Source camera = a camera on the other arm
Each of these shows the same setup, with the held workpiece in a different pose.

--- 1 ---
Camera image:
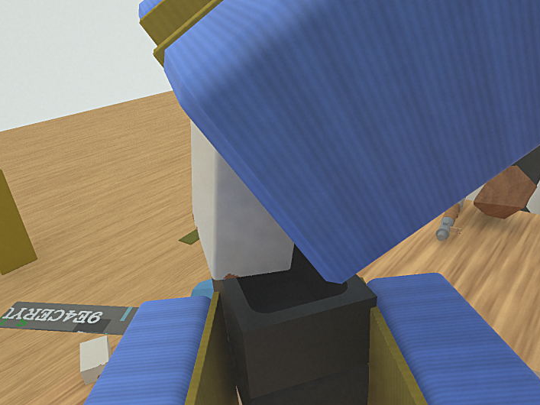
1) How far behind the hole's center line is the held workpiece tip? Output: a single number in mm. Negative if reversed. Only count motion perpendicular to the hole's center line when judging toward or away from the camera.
-0.9

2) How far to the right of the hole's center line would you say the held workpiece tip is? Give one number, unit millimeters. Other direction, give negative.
-5.9

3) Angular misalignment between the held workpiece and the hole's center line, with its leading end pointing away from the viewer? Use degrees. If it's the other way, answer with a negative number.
6

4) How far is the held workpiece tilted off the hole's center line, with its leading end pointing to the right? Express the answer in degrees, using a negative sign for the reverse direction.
-8

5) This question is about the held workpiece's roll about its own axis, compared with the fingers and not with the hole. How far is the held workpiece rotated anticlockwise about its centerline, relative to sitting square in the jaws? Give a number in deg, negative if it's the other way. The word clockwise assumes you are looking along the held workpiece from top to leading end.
0
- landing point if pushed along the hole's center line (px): x=241, y=271

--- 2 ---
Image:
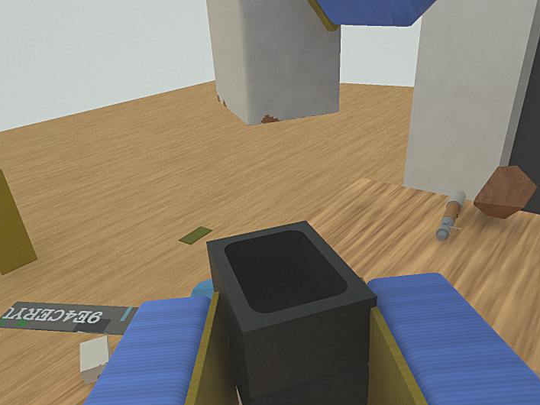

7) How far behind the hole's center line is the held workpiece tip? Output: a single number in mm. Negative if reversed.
0.0

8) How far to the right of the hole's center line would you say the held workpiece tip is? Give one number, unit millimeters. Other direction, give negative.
0.0

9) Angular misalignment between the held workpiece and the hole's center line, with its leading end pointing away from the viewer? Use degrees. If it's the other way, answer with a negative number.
0

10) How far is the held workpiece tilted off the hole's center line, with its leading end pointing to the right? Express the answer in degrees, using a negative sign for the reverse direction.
0
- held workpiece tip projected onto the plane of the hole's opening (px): x=280, y=265

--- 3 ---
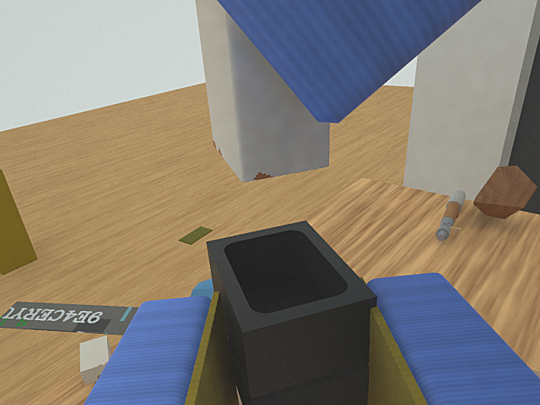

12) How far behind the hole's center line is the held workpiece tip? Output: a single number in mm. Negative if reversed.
-1.2

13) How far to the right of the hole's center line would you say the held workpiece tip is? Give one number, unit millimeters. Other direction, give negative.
-1.1

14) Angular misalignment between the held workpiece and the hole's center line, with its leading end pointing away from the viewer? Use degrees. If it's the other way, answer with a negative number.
0

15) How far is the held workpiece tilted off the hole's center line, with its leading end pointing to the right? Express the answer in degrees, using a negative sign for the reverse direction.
0
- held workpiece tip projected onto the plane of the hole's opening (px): x=273, y=270

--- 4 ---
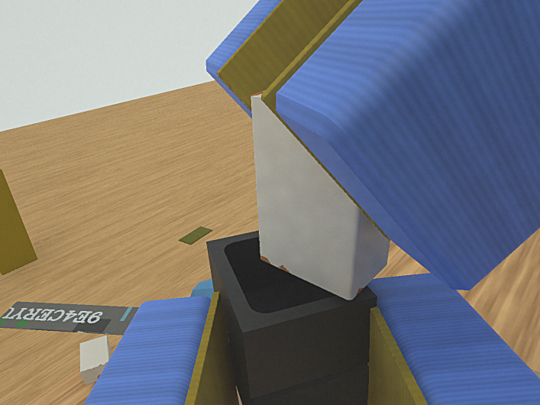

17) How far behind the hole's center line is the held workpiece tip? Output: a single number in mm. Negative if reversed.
-0.4

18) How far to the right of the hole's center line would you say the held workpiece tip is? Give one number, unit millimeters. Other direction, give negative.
6.1

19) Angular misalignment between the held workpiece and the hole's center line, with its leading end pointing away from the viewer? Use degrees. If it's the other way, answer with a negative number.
2

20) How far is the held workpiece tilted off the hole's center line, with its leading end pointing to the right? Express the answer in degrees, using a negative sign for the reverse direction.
-1

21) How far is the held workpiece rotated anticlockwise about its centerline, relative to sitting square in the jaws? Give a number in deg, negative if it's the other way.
31
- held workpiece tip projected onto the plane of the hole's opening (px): x=322, y=266

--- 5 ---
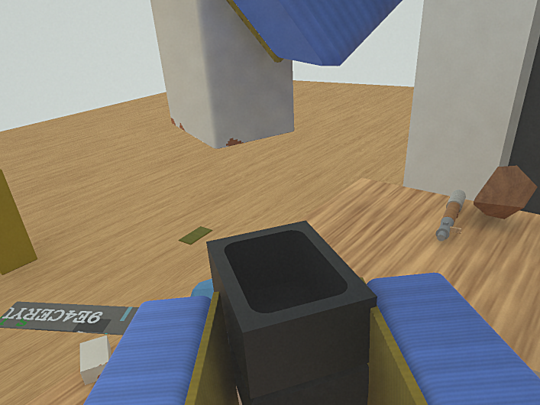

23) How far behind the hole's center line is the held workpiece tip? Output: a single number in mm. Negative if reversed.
1.4

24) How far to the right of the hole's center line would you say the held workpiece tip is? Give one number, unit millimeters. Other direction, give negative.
-5.6

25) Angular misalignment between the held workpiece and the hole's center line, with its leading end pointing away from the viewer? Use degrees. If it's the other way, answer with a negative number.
0

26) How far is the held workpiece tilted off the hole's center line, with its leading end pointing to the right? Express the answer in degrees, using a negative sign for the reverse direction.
0
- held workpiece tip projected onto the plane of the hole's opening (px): x=243, y=263

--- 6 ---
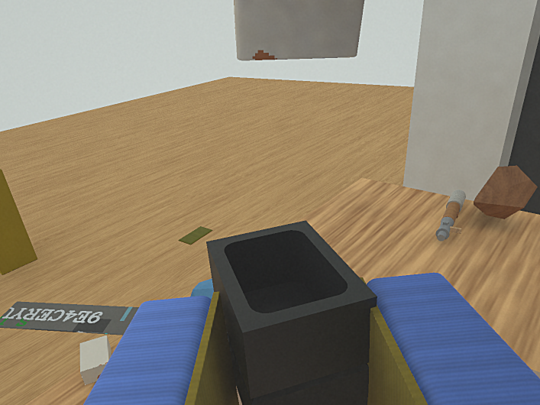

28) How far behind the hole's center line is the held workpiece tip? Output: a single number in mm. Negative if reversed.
-5.3

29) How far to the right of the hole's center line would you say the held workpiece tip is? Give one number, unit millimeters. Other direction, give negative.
2.0

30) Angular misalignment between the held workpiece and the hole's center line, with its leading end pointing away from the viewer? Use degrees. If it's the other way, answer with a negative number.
10

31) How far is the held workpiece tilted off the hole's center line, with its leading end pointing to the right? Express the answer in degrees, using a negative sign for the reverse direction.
-4
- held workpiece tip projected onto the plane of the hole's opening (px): x=295, y=286

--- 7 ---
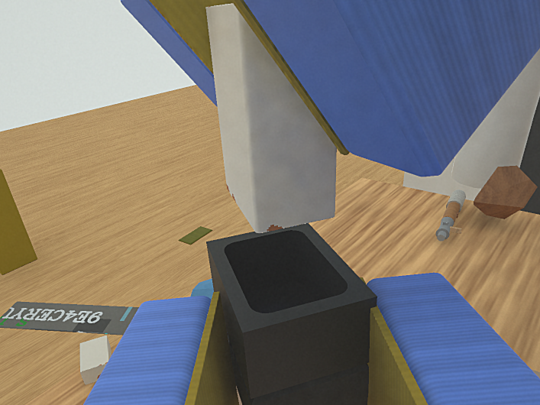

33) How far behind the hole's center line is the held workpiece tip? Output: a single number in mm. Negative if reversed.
-0.1

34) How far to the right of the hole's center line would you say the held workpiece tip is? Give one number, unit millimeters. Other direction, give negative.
-0.1

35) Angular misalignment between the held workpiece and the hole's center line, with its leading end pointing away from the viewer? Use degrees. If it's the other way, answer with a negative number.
0

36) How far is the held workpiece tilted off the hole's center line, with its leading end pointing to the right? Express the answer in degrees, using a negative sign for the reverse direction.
0

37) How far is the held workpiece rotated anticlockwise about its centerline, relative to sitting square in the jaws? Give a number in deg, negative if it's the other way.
-15
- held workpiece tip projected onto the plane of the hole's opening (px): x=279, y=265

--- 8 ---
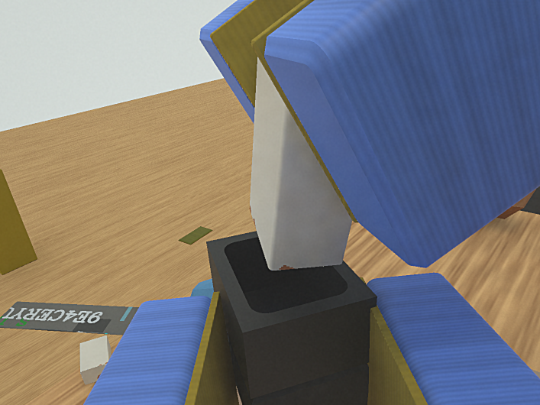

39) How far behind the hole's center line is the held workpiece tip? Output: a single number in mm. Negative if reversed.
2.3

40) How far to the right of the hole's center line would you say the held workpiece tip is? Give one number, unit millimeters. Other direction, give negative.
1.9

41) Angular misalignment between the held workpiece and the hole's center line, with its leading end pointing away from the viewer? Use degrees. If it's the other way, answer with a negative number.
7

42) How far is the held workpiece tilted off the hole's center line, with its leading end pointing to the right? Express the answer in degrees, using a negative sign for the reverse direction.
-8

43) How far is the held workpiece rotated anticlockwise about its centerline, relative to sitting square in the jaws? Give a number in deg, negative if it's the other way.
-6
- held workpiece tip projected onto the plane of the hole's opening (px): x=292, y=256
